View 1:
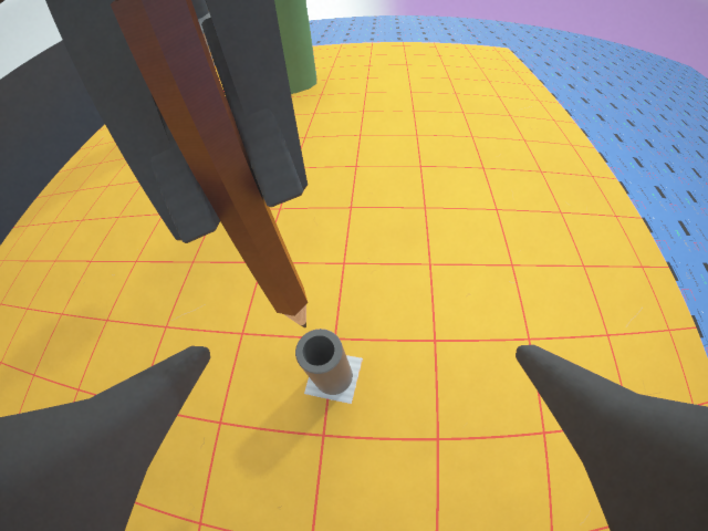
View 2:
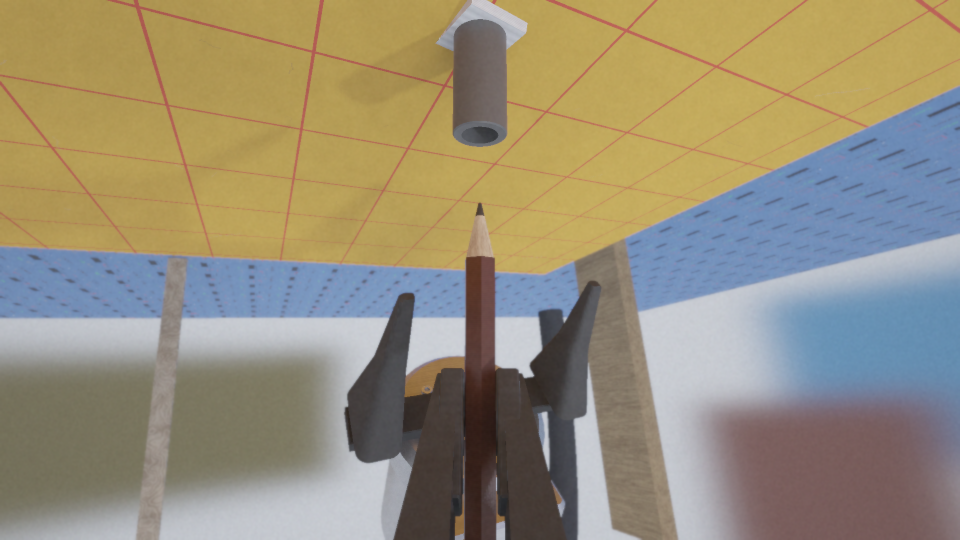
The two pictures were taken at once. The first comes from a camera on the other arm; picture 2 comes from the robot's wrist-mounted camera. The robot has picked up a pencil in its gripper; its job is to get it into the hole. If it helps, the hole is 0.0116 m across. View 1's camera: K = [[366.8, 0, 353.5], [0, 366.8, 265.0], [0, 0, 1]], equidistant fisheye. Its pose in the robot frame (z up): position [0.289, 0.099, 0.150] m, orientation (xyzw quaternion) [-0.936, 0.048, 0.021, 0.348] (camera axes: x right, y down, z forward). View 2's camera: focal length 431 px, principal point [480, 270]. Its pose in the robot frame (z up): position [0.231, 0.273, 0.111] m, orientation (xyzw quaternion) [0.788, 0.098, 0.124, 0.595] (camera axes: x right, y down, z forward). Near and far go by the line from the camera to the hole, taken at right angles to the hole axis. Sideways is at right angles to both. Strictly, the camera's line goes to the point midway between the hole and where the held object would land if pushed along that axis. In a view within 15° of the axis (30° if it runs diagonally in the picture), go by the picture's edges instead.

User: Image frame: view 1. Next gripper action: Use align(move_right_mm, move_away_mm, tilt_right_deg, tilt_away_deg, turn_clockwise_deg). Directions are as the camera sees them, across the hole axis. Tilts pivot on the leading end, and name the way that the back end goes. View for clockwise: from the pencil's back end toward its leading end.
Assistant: align(0.0, 0.2, 0, 0, 0)
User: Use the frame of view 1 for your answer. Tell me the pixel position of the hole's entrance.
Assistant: [318, 350]
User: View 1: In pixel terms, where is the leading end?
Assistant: [304, 326]
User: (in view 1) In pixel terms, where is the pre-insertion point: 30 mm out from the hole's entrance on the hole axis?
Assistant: [298, 314]
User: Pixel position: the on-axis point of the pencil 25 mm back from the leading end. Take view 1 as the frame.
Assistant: [282, 285]
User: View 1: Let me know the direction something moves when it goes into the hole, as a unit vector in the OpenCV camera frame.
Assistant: [0.10, 0.54, 0.83]
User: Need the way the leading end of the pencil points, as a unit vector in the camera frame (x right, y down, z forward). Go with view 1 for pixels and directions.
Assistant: [0.10, 0.54, 0.83]
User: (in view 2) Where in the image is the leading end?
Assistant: [479, 203]
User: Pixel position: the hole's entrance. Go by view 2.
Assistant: [479, 135]
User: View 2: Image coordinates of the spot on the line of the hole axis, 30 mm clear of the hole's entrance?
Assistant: [479, 228]
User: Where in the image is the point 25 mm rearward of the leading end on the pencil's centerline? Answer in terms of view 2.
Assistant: [479, 283]
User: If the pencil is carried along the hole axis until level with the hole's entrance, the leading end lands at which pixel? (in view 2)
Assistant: [479, 135]
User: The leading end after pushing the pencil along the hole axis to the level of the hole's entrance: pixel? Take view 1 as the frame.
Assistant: [318, 350]
